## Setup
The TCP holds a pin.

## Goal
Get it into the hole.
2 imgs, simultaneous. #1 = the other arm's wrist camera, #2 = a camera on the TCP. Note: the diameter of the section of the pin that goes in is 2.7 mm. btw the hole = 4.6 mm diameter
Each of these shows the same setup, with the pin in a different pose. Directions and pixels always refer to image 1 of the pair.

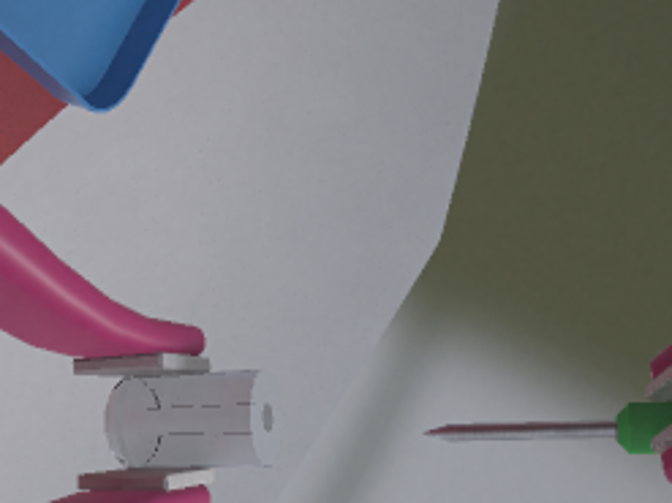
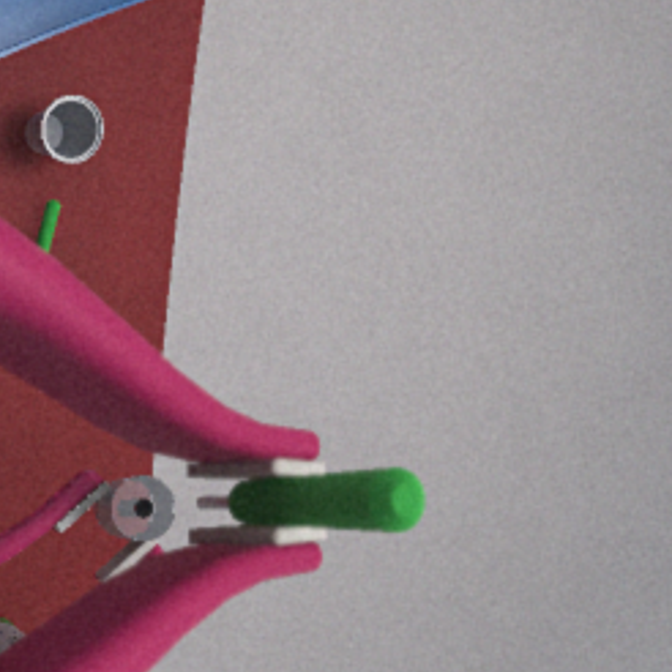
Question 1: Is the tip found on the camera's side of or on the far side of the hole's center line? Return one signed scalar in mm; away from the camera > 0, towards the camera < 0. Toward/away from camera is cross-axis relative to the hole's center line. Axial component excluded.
5.3

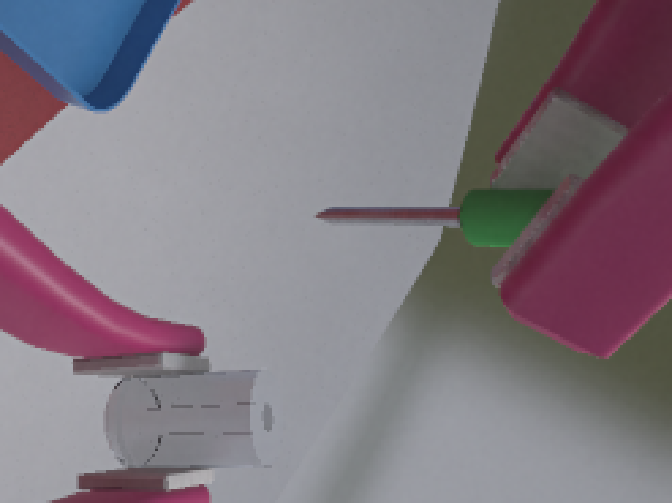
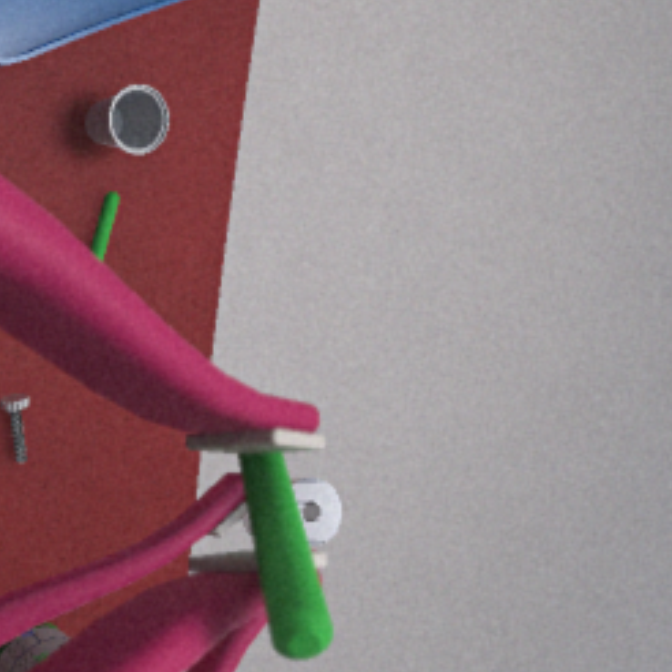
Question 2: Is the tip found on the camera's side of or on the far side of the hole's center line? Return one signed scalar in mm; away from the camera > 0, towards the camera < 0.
5.8

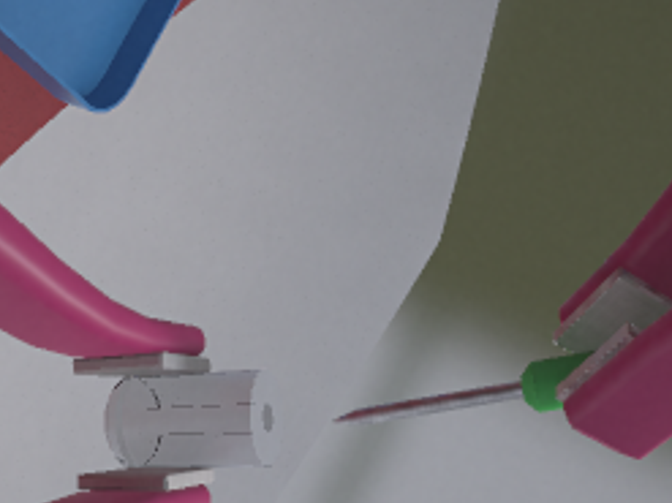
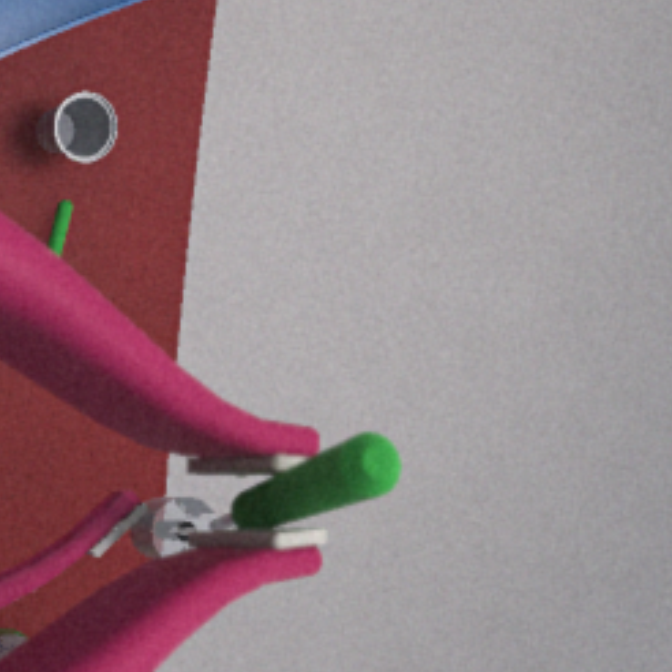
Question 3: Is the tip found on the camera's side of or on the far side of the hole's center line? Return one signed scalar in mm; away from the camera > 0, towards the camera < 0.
2.7

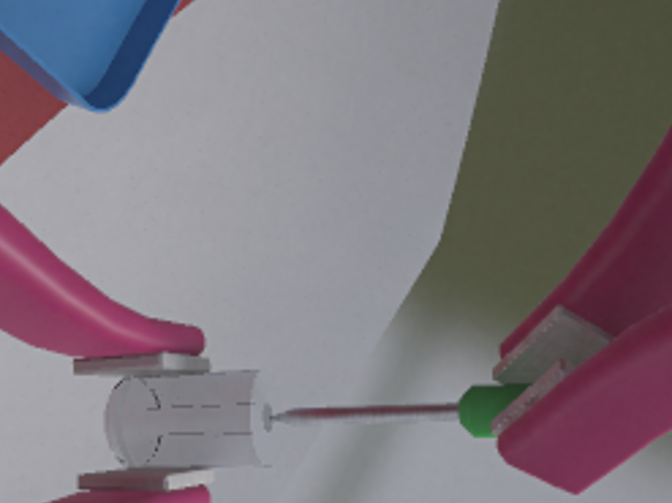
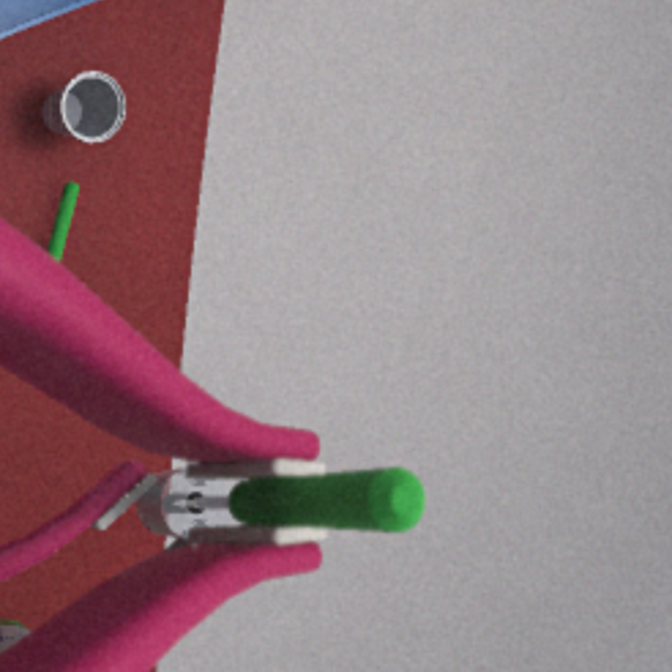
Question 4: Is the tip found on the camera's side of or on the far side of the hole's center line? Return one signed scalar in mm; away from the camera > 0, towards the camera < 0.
0.0

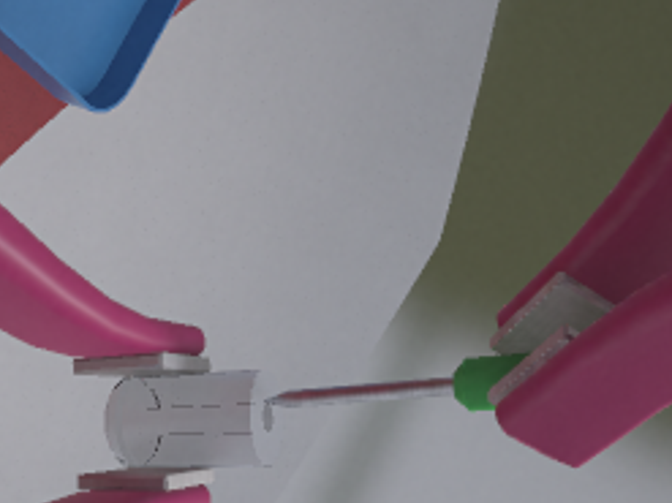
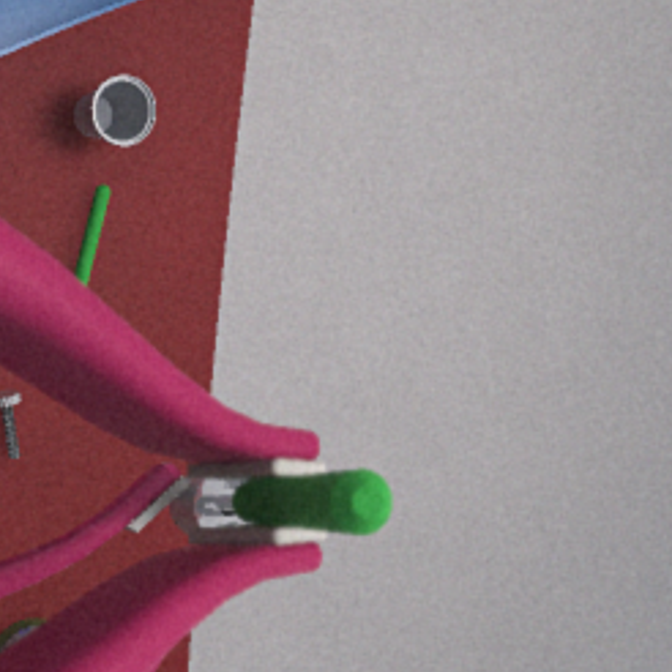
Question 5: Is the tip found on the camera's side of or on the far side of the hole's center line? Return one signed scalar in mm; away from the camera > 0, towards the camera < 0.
-1.7
